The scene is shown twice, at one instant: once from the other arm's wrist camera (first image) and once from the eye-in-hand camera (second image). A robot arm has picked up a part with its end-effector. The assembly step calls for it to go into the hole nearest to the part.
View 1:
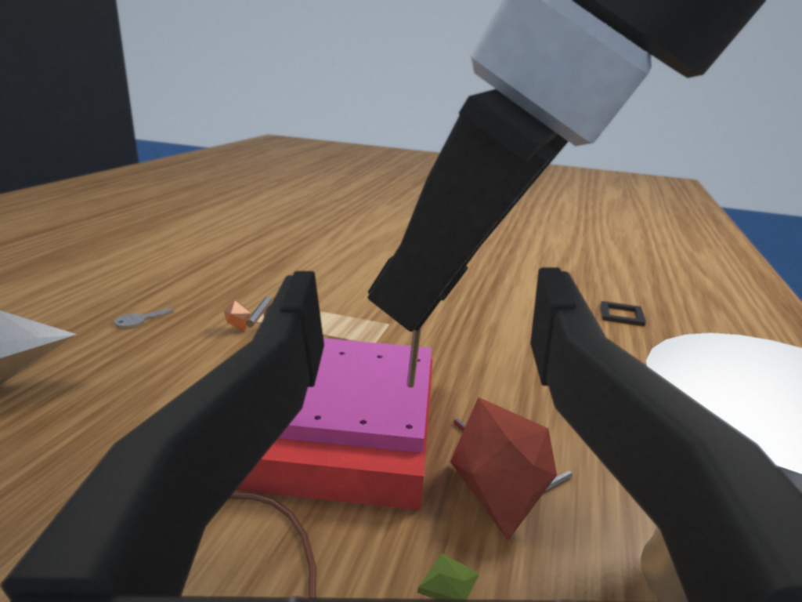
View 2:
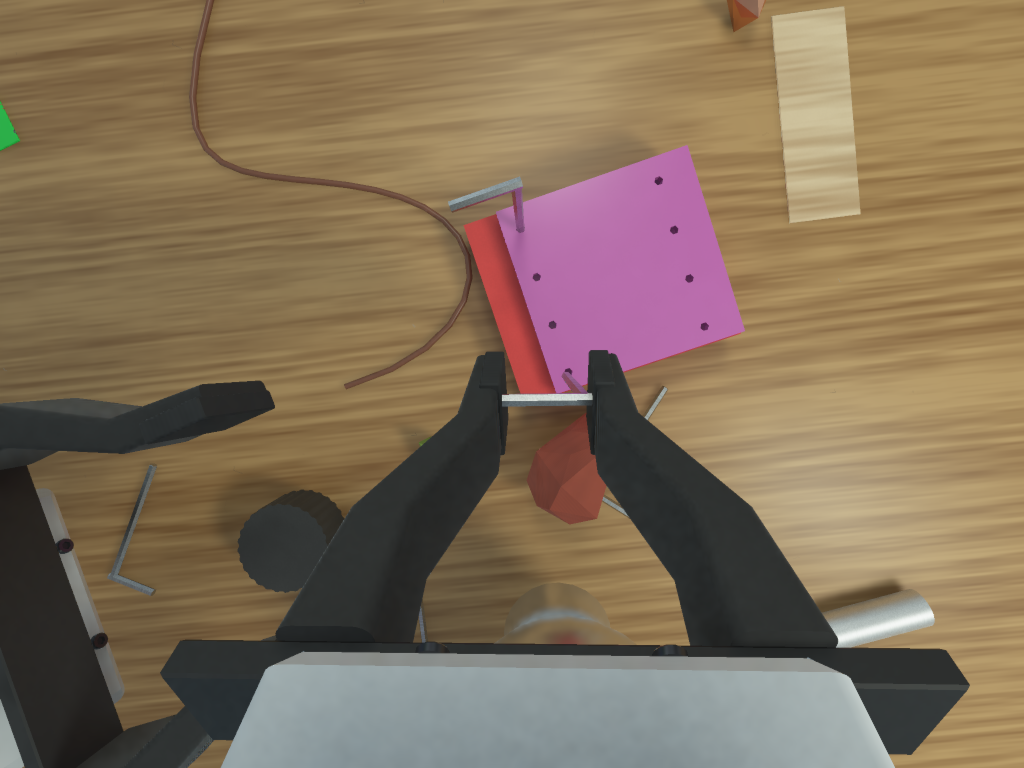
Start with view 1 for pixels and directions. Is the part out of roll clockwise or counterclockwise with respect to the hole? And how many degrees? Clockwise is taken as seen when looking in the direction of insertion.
Can't tell exactly from this view: probably between 37 deg clockwise and 8 deg clockwise. A closer look or another angle would help.

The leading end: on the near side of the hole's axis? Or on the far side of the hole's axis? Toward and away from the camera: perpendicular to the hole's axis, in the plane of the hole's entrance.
near side

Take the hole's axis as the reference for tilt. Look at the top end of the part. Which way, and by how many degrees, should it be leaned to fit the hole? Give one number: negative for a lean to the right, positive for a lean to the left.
+2°

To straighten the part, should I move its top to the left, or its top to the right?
Top to the left
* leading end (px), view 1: (410, 386)
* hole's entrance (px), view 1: (409, 426)
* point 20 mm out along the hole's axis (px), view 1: (411, 393)
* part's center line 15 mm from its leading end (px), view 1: (413, 359)
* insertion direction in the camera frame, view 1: [-0.05, 0.91, 0.41]
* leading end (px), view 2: (565, 375)
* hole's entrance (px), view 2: (568, 372)
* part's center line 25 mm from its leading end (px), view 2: (571, 382)
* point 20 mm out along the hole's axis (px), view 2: (571, 374)
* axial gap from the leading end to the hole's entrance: 26 mm
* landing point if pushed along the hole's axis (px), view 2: (562, 372)
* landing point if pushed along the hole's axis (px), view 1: (407, 429)

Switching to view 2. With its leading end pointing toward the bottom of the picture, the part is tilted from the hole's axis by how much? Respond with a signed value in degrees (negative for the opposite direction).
-2

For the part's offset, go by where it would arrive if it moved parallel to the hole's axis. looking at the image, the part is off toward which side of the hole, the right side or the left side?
the left side

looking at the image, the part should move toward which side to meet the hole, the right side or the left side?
the right side
